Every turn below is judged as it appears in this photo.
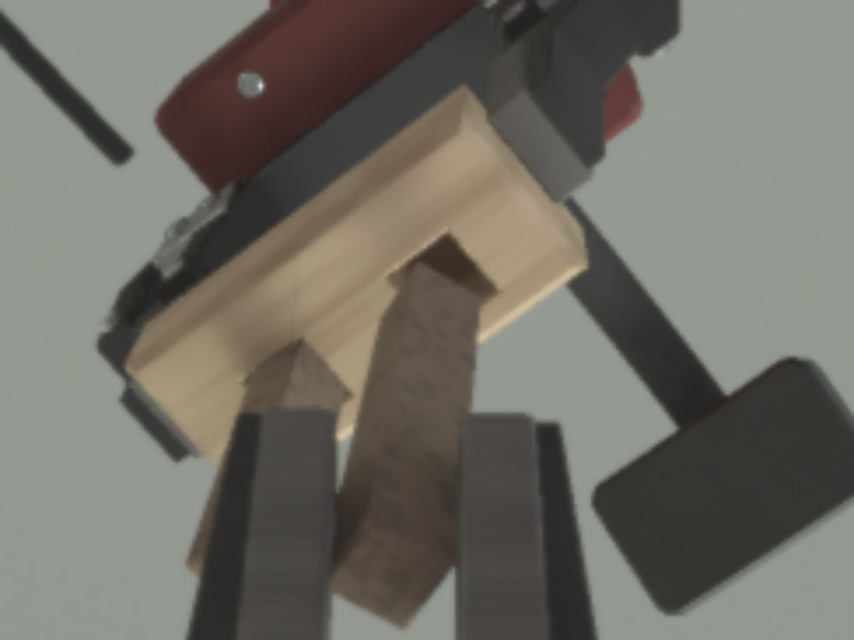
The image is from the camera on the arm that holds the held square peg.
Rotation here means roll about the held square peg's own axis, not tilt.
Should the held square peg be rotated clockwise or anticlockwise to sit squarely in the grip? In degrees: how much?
anticlockwise, 29°
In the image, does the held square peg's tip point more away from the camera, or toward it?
away
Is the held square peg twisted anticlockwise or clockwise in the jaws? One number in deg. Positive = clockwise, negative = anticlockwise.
29
